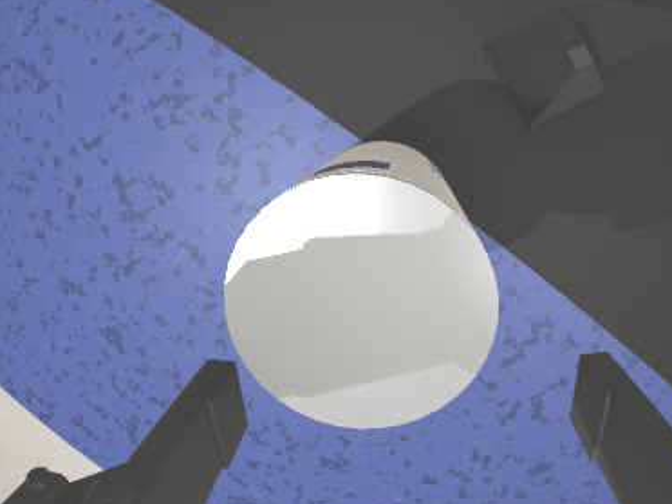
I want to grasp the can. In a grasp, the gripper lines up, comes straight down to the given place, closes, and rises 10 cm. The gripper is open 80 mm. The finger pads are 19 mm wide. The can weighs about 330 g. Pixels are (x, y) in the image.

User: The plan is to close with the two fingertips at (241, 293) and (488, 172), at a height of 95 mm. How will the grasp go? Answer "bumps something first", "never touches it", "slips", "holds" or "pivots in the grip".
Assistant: holds
